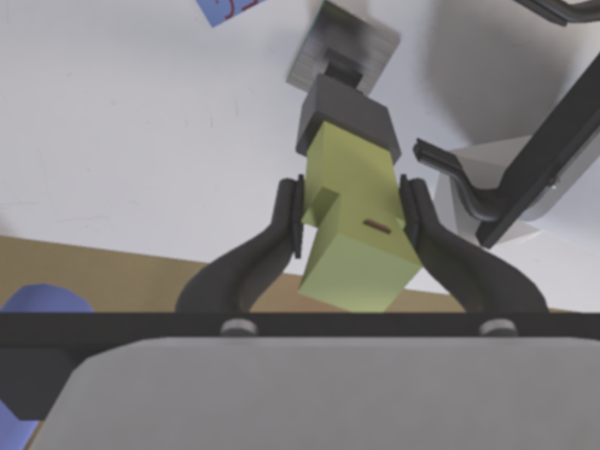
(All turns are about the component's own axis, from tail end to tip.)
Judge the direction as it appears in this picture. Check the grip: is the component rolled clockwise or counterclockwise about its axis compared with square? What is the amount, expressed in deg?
27° clockwise
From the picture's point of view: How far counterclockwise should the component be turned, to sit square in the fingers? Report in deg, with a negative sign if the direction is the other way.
+27
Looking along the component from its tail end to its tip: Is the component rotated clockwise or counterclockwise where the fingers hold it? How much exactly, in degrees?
27° clockwise
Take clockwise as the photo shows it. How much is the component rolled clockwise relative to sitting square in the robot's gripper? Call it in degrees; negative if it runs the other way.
+27
